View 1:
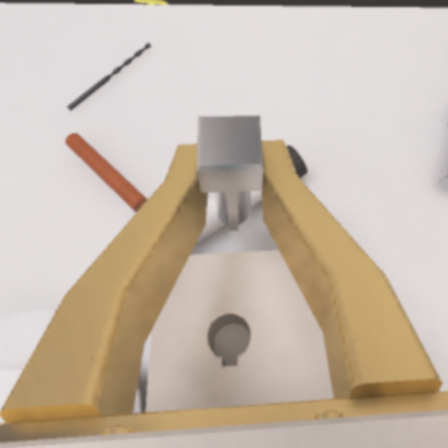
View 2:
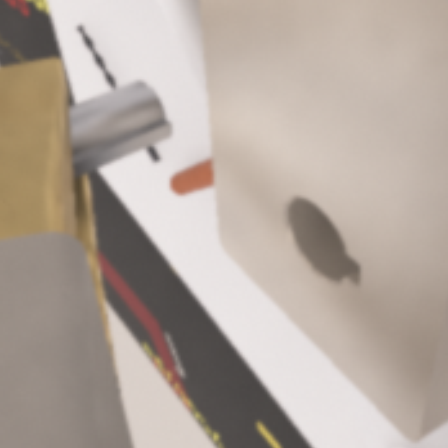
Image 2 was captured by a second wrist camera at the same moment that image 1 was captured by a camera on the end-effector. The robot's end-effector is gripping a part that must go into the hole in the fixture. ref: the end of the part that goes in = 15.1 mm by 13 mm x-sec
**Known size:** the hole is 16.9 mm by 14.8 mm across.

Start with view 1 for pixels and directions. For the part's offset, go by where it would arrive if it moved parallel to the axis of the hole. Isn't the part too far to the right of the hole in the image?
Yes
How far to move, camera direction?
43.2 mm toward the camera.
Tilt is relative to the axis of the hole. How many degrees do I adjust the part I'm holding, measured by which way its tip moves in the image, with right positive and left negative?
2°
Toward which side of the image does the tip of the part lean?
Left
